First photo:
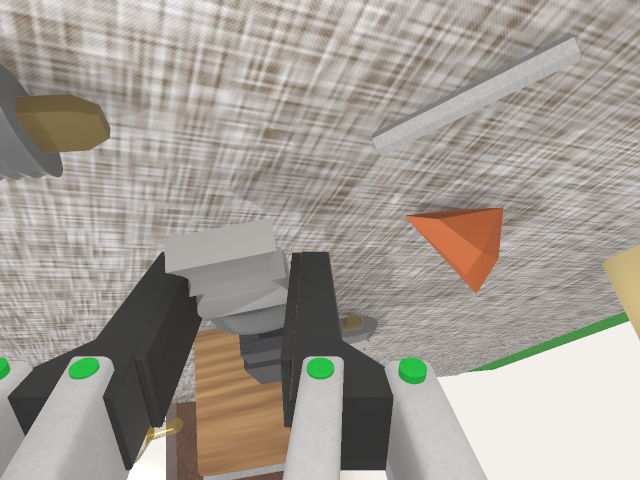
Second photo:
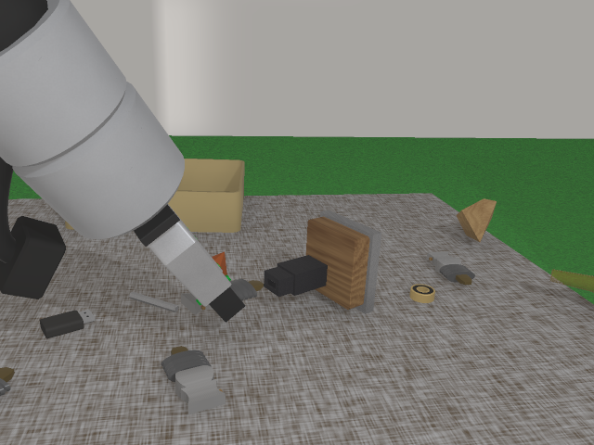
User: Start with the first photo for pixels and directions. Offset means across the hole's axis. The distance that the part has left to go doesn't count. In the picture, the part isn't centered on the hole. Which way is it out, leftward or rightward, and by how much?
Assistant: Rightward, 2 mm
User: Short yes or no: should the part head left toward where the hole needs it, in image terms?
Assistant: Yes
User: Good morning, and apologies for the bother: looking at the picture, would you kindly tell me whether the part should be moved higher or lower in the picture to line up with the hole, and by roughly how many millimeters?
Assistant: Higher, by 1 mm
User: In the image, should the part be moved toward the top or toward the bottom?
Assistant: Top
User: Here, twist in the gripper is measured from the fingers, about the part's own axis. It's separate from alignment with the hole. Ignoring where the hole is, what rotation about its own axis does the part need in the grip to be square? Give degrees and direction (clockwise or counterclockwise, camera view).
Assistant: 11° clockwise
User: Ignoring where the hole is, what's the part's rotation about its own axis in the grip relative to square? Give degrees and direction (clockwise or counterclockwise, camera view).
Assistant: 11° counterclockwise
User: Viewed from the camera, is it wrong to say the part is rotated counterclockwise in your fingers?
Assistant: No
